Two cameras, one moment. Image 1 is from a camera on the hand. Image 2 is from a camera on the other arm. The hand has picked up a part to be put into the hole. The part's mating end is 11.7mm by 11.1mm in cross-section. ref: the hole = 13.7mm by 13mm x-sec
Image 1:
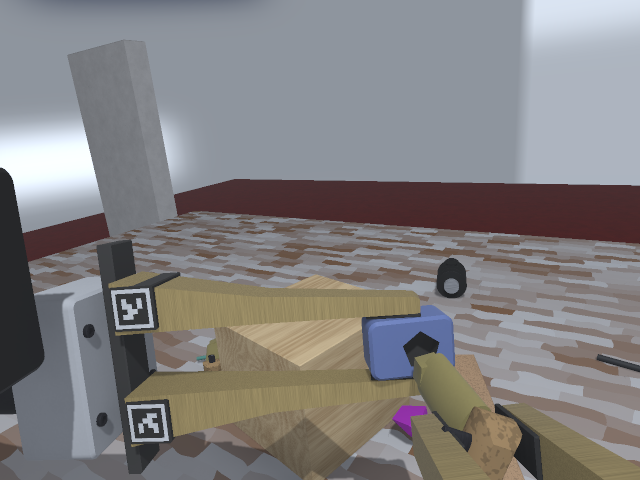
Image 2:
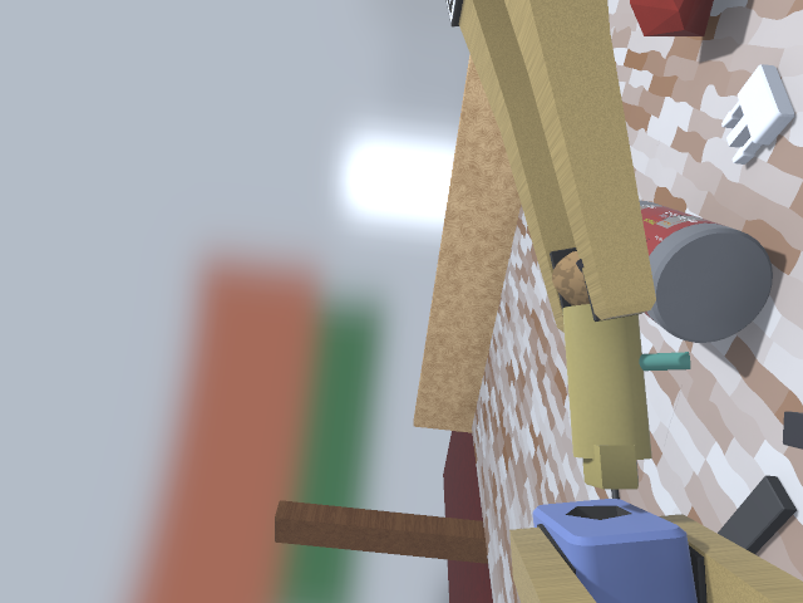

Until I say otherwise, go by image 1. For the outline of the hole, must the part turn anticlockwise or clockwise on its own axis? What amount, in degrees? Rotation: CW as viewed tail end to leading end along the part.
26° anticlockwise
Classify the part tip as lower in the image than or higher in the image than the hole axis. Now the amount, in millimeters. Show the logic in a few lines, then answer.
Leading end at (426, 366), hole at (421, 350)
Gap along the axis ≈ 5.1 mm
Pushed straight in, it lands at (422, 361)
Its miss has a component of 11.3 px toward the bottom of the picture
Scale that way ≈ 2.64 px/mm
Offset = 11.3 / 2.64 = 4.3 mm
Final answer: 4.3 mm lower
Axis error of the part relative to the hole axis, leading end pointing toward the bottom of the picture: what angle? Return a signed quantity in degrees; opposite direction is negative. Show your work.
Leading end at (426, 366)
50 mm back along its center line: (492, 458)
If it were straight, that would be at (492, 448)
The difference has a component of 10.8 px toward the bottom of the picture
At about 3.91 px/mm, that's 10.8 / 3.91 = 2.8 mm
Its tail end leans asin(2.8 / 50) = 3° that way, so its leading end points toward the top of the picture
Final answer: -3
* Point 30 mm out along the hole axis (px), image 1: (452, 385)
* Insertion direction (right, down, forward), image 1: [-0.07, -0.10, 0.99]
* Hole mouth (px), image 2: (597, 511)
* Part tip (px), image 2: (614, 485)
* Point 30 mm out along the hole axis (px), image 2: (579, 371)
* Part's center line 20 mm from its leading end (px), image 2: (606, 392)
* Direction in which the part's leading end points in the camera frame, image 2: [0.02, 0.99, -0.16]
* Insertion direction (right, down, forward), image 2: [0.08, 0.98, -0.16]
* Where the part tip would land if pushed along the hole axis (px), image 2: (617, 510)
